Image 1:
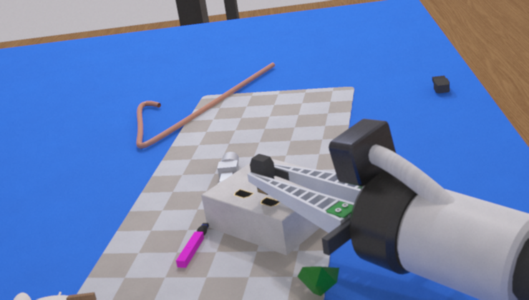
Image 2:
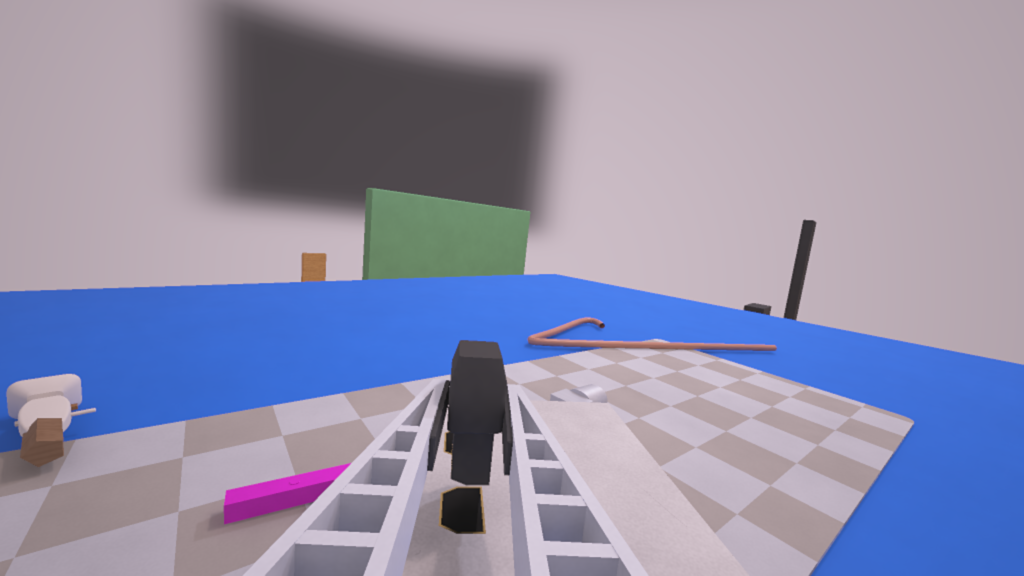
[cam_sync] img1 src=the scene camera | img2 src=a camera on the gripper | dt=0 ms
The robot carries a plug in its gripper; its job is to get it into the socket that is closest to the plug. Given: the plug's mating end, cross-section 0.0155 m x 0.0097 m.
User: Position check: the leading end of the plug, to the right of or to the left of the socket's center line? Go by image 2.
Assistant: right
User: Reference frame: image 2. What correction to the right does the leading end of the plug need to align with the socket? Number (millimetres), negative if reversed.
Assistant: -1
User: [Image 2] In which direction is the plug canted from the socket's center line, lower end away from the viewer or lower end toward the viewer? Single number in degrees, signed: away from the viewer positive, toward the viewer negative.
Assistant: 0
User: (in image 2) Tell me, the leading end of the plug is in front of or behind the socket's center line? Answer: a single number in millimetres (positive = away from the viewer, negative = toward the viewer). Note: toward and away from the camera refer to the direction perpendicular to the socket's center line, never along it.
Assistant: 4
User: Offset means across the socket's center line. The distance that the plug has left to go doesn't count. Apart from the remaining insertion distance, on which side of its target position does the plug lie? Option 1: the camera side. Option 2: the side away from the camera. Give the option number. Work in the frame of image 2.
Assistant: 2
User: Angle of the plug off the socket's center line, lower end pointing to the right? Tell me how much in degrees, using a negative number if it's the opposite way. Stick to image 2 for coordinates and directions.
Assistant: 0
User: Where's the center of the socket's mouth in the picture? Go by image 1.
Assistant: [269, 202]
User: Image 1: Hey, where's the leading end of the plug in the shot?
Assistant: [265, 191]
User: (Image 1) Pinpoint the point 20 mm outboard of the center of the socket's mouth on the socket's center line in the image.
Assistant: [266, 182]
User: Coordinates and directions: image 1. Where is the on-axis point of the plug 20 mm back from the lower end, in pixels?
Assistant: [262, 171]
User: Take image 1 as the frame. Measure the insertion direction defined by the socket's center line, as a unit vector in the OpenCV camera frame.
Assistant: [0.13, 0.89, 0.43]
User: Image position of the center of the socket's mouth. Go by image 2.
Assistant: [461, 508]
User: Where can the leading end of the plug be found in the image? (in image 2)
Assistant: [469, 467]
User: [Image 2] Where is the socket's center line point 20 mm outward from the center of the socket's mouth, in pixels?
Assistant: [468, 437]
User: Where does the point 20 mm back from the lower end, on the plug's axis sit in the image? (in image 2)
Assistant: [475, 396]
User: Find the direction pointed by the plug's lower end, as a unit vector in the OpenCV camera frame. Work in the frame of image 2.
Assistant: [-0.10, 0.98, 0.14]
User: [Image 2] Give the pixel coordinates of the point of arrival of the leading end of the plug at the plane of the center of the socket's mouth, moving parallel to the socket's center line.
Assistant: [466, 498]
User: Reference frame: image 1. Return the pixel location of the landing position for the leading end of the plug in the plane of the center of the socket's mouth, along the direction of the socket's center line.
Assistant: [267, 200]
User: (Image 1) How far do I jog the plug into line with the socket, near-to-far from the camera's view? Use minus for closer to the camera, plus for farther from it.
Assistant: -4 mm
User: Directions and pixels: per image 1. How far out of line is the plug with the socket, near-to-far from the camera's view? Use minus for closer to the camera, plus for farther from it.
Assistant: +4 mm
